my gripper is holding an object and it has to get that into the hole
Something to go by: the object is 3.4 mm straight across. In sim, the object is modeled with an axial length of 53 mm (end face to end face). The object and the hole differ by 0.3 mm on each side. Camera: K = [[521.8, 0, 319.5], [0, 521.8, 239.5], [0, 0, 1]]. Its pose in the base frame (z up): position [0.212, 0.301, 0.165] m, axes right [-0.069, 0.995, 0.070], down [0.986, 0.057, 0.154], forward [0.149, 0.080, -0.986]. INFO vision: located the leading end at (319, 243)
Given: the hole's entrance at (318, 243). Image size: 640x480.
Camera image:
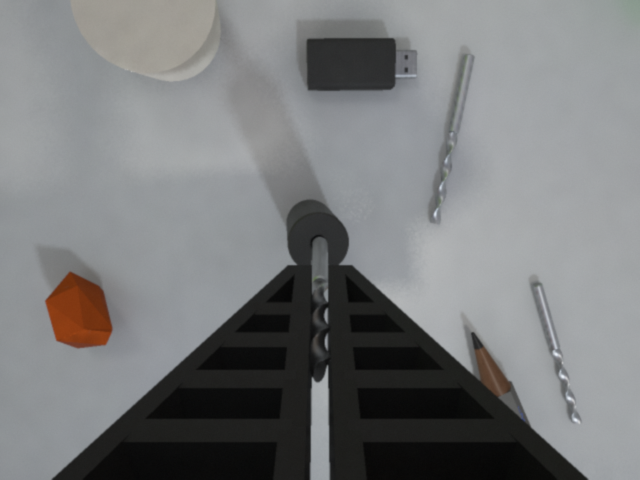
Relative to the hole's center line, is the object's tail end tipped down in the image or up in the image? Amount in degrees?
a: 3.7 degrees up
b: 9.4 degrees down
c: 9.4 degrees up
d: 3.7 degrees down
b
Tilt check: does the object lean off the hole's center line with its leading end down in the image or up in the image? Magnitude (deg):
9.4 degrees up
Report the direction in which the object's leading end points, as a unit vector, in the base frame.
[-0.17, 0.06, -0.98]
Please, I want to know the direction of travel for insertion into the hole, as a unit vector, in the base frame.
[0.00, 0.00, -1.00]
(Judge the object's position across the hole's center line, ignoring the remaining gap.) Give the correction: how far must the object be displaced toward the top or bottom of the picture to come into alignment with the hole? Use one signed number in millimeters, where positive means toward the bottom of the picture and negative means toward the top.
+1 mm
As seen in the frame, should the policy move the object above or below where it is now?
Below
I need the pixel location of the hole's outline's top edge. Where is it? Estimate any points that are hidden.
(318, 235)
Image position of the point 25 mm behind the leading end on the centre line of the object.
(319, 287)
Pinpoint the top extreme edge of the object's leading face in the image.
(319, 236)
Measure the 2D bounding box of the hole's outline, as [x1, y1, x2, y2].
[310, 235, 326, 251]
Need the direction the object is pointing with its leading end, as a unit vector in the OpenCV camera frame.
[0.00, -0.31, 0.95]
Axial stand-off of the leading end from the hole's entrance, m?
Unclear when looking along the axis: roughly 0.005 to 0.019 m. A look from the side would help.
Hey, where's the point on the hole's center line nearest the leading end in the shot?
(320, 248)
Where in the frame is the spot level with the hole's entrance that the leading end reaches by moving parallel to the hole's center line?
(317, 238)
